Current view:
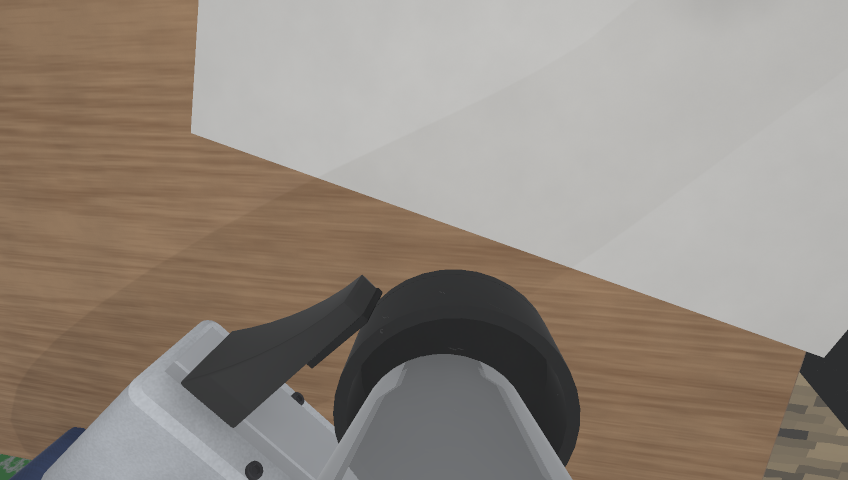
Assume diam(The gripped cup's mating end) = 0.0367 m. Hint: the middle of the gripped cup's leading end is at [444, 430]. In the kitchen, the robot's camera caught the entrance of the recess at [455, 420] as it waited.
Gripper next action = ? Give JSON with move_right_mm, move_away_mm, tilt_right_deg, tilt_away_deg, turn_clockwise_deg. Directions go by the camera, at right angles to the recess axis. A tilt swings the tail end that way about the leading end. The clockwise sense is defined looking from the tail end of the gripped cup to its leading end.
{"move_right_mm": 2.6, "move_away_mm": -1.0, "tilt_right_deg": 0, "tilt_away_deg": 0, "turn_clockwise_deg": 0}
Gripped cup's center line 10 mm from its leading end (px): [444, 463]
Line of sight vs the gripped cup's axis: 36°
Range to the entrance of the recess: 10.9 cm
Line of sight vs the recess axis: 35°
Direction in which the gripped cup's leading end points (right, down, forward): [0.03, -0.22, 0.97]
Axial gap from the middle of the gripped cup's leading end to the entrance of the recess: 2.0 mm
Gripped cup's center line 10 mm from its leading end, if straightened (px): [444, 463]
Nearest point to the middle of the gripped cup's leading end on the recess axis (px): [455, 426]
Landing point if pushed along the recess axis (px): [444, 424]
